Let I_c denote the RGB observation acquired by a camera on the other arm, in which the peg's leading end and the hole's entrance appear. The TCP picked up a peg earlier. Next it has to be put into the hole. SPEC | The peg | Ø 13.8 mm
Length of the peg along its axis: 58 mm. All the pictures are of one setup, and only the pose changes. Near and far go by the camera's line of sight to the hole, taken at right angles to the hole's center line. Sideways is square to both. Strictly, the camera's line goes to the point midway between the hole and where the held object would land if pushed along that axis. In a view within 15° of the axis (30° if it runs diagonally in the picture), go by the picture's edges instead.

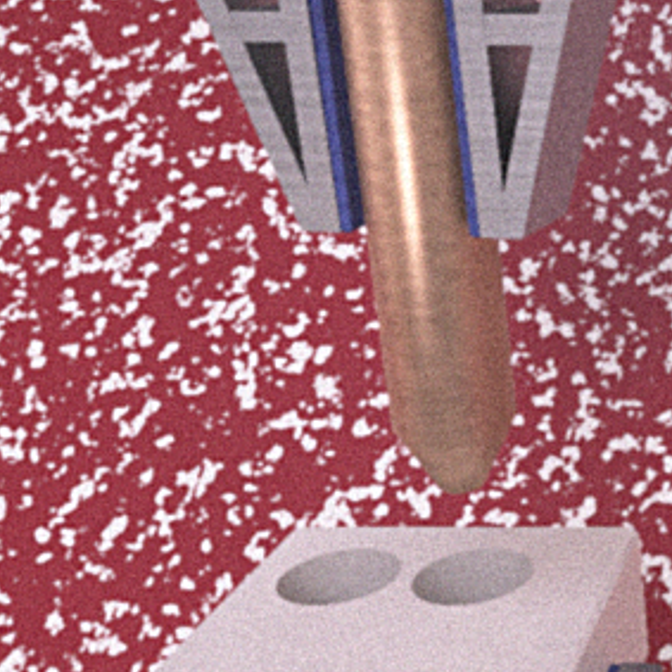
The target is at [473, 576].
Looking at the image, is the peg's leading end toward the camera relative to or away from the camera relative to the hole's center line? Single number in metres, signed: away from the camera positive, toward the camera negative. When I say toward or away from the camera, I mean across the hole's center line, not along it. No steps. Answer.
0.0000

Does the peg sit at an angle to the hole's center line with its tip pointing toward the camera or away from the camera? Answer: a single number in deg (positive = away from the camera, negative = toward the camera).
0

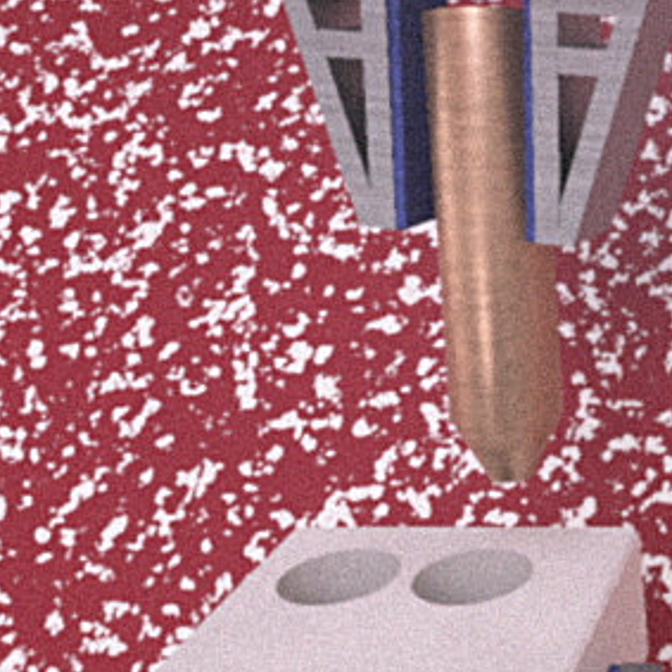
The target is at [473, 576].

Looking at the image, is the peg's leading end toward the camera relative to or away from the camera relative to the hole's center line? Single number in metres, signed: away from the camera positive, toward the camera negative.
+0.0106

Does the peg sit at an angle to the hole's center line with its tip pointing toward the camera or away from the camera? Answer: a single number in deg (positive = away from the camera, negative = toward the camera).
-11

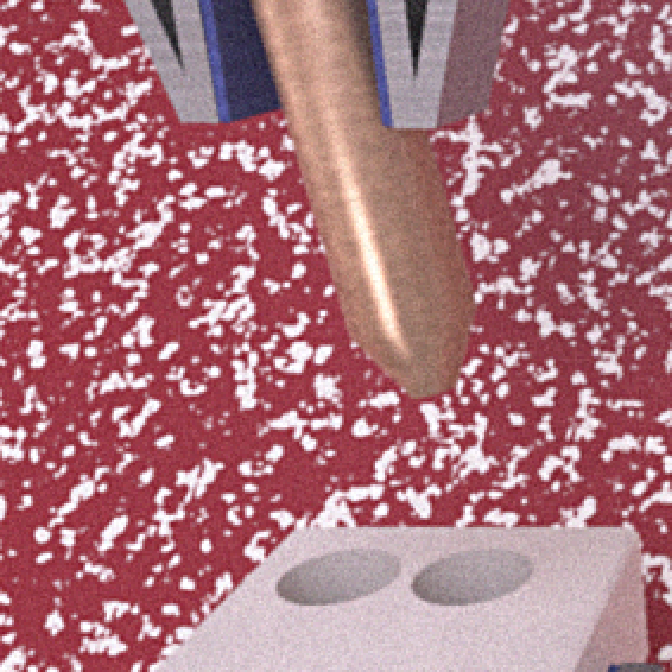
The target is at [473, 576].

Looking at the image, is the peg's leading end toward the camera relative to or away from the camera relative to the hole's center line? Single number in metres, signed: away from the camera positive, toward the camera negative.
-0.0030

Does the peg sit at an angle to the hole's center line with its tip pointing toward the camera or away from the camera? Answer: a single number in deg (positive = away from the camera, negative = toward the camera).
-13

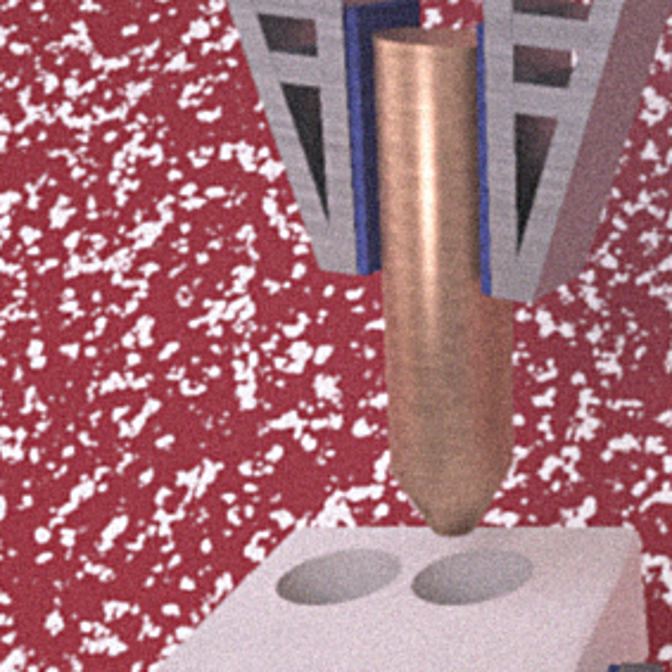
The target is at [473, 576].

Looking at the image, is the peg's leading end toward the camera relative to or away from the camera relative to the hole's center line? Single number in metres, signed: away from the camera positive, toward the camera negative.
+0.0008

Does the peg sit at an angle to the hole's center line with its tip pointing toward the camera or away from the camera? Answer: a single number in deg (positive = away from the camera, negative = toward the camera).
+2

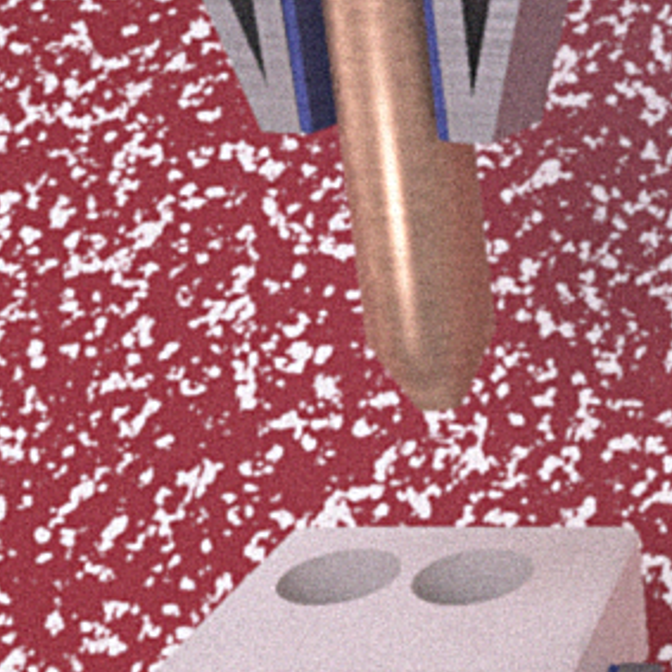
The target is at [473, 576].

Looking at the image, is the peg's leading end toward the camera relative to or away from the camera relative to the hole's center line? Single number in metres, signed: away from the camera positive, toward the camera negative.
-0.0022

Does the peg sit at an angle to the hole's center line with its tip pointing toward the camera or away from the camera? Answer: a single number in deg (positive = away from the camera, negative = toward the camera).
-5

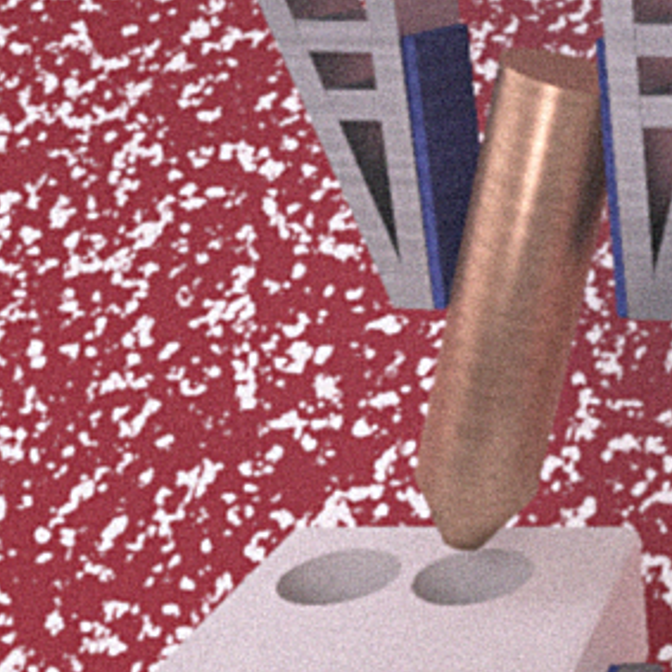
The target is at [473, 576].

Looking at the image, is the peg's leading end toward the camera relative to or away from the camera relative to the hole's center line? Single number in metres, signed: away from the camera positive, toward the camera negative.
-0.0017

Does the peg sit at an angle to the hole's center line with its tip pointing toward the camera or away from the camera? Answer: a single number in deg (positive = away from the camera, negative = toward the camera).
+10

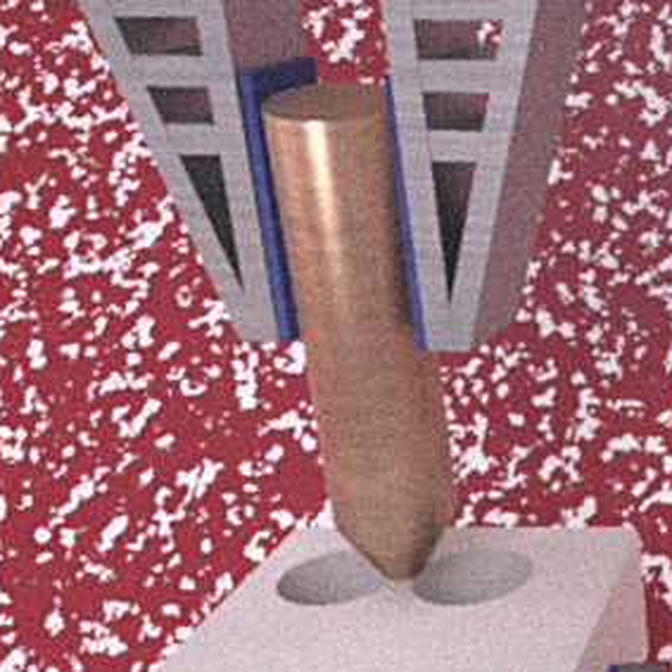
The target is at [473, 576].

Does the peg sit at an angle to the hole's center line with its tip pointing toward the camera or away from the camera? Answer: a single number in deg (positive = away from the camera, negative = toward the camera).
+8

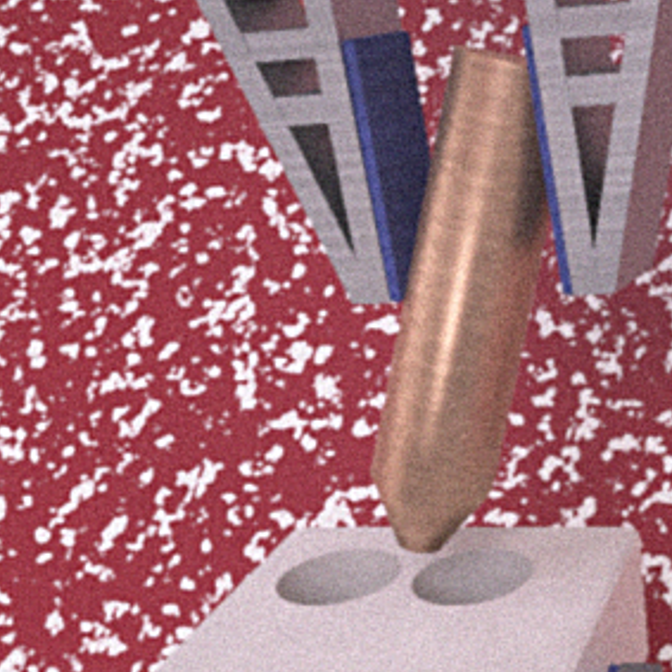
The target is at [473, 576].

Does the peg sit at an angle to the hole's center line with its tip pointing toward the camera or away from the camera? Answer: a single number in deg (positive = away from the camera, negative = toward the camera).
-2
